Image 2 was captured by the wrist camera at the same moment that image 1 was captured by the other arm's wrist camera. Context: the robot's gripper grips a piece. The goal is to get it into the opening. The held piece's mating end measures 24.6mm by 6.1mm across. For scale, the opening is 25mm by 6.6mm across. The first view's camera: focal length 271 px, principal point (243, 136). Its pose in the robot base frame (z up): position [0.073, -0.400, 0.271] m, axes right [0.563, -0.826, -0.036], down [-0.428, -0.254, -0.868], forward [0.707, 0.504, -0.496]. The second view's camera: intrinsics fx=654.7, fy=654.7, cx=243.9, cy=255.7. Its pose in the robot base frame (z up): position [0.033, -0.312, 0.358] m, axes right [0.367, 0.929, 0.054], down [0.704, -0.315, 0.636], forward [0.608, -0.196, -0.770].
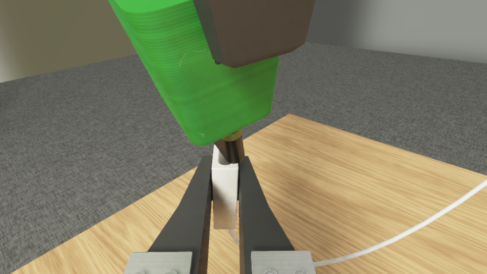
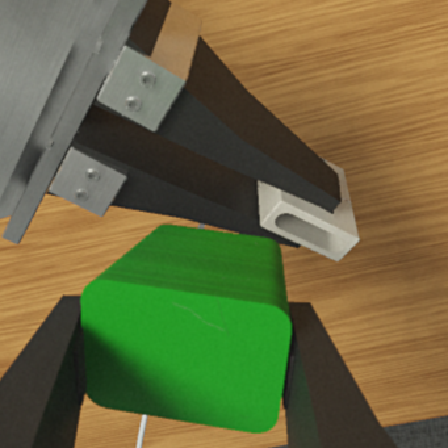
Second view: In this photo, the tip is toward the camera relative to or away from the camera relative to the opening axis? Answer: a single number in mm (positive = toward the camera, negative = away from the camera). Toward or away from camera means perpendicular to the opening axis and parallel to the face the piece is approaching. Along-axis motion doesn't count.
19.1

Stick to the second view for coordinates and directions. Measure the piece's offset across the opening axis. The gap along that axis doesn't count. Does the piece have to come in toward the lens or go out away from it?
out

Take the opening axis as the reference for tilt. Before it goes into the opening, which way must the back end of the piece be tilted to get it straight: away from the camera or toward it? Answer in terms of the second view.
The back end must be tilted 17° away from the camera.

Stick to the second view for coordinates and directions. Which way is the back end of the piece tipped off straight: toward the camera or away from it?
The back end is tipped toward the camera.

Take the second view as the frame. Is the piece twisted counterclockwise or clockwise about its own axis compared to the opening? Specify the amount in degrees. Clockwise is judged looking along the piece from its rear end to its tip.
28° counterclockwise

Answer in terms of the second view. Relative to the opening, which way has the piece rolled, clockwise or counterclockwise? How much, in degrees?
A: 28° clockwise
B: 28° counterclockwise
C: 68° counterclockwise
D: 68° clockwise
B

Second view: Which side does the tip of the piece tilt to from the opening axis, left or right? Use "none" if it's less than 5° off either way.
right

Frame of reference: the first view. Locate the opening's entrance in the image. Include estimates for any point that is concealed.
(225, 150)

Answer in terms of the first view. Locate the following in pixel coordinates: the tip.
(221, 139)

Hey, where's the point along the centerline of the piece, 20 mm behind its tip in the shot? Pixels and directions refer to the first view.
(210, 90)

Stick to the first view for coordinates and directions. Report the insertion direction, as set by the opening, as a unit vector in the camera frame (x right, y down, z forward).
[-0.04, 0.87, 0.48]

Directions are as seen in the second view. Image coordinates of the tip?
(226, 244)

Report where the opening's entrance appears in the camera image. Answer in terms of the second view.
(310, 233)

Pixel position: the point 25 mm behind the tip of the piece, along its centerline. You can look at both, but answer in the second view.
(207, 292)

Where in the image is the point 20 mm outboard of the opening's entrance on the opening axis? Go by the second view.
(317, 280)

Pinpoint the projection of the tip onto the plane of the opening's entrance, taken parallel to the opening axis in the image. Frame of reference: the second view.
(225, 190)

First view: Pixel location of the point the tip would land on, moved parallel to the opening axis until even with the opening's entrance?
(222, 193)

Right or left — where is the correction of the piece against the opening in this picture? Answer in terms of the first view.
Right

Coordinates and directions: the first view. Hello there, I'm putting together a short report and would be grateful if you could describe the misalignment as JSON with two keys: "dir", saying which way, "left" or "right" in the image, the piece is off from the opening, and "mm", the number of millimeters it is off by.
{"dir": "left", "mm": 1.5}
